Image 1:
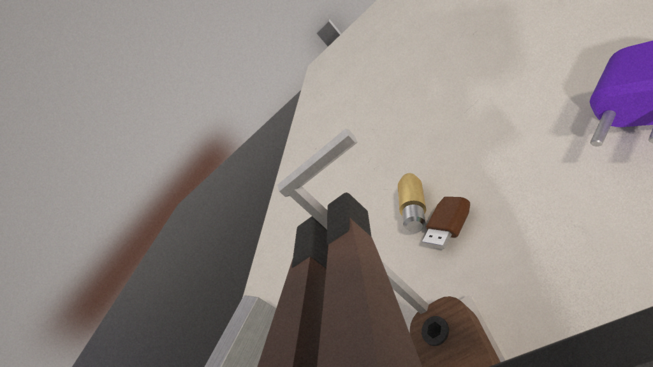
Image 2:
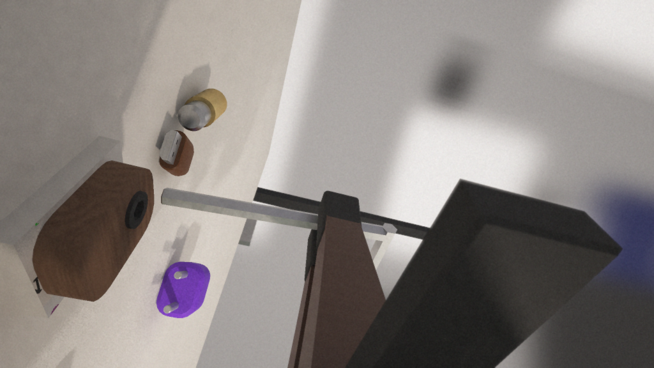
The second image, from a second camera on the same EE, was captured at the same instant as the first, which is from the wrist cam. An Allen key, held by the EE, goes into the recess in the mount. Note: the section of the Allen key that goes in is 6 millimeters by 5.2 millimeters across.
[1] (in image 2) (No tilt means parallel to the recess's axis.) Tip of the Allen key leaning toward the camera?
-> Yes
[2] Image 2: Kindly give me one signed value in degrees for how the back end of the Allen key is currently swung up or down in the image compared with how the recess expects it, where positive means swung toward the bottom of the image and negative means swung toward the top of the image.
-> -3°
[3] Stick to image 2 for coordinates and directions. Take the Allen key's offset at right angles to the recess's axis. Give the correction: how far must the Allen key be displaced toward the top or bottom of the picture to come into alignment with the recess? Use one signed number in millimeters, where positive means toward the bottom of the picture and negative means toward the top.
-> +6.1 mm
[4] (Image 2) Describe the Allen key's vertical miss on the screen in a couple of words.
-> Too far up
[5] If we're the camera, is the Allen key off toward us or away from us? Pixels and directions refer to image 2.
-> away from us
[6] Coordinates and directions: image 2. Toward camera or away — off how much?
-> 6.0 mm away from the camera.
